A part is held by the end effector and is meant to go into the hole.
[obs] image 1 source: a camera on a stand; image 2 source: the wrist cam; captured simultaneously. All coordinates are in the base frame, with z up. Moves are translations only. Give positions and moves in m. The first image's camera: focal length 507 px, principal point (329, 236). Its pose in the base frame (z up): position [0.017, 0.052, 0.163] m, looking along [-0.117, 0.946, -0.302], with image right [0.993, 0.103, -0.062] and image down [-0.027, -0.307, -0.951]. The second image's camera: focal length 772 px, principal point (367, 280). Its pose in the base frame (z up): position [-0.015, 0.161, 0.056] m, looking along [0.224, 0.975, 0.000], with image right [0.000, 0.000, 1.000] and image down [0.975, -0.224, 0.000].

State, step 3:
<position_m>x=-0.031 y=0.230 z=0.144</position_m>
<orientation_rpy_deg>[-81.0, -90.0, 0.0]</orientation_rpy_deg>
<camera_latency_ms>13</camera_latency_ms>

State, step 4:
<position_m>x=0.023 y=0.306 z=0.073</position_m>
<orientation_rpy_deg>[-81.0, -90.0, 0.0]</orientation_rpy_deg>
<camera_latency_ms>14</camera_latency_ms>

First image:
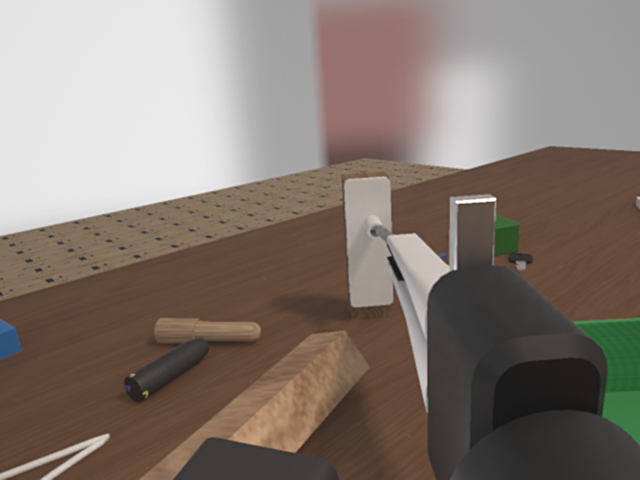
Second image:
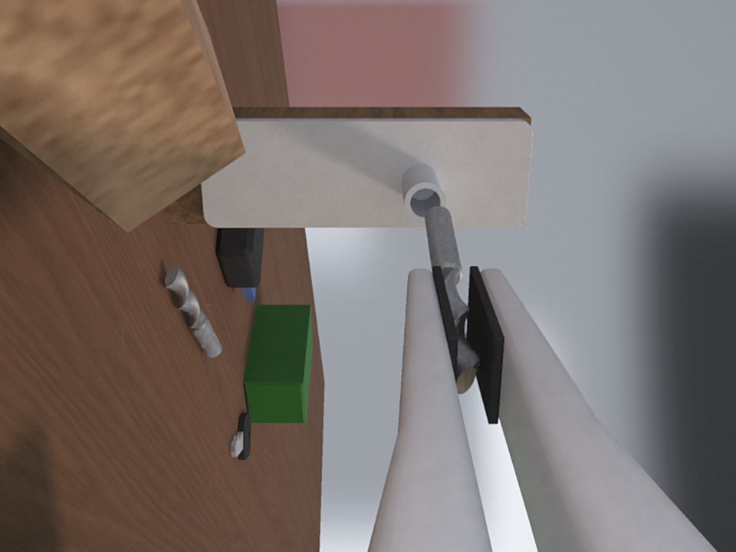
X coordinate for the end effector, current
0.023 m
